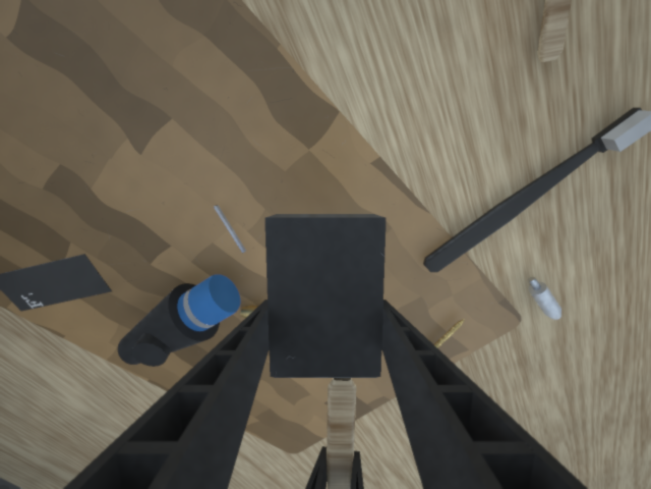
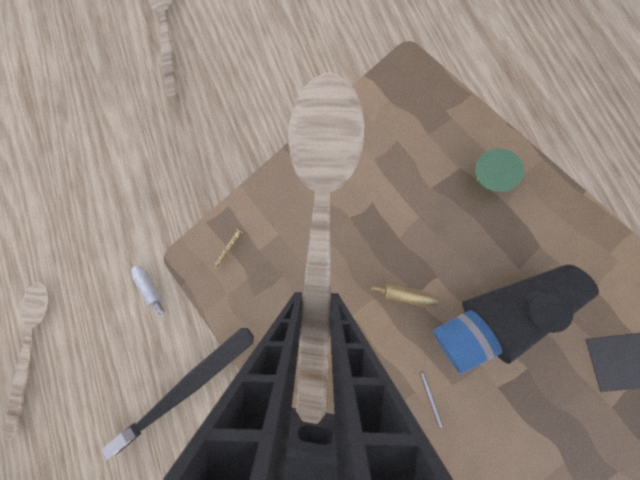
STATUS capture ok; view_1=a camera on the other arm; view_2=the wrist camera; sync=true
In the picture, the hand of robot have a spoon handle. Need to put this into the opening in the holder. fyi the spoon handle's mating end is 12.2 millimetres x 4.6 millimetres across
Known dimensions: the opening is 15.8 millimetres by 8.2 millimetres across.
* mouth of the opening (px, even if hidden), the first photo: [336, 365]
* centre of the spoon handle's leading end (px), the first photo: [342, 378]
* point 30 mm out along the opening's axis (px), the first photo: [335, 430]
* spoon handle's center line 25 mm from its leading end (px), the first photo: [340, 428]
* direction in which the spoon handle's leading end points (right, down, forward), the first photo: [0.01, -0.98, -0.22]
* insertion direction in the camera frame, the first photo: [0.00, -0.99, -0.16]
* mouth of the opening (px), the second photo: [315, 434]
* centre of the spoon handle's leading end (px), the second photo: [310, 420]
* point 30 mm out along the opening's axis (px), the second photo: [317, 372]
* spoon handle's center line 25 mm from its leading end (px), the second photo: [313, 365]
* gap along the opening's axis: 0.0062 m
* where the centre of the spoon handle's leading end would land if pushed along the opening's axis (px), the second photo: [309, 432]
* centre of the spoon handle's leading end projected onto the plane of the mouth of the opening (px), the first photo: [342, 364]
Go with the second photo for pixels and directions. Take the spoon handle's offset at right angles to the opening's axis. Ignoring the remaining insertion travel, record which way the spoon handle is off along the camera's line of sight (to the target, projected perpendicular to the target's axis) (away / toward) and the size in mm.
Away, 1.1 mm
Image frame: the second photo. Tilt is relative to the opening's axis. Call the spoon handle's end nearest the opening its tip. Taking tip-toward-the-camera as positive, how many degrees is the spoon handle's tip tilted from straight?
3.6 degrees
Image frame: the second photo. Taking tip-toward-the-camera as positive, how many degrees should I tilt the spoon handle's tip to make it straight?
-3.6 degrees
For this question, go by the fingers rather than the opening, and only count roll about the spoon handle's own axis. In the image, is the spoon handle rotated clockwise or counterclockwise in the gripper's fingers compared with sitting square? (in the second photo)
clockwise
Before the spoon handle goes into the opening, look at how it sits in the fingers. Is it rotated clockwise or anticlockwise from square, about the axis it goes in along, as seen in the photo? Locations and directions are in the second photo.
It's rotated clockwise from square.
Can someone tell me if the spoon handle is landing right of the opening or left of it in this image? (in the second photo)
It's landing left of it.
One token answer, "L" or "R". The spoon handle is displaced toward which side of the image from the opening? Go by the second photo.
L
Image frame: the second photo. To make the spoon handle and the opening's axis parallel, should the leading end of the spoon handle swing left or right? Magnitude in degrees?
1.2° right
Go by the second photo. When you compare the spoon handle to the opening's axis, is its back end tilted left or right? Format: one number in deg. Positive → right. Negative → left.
1.2
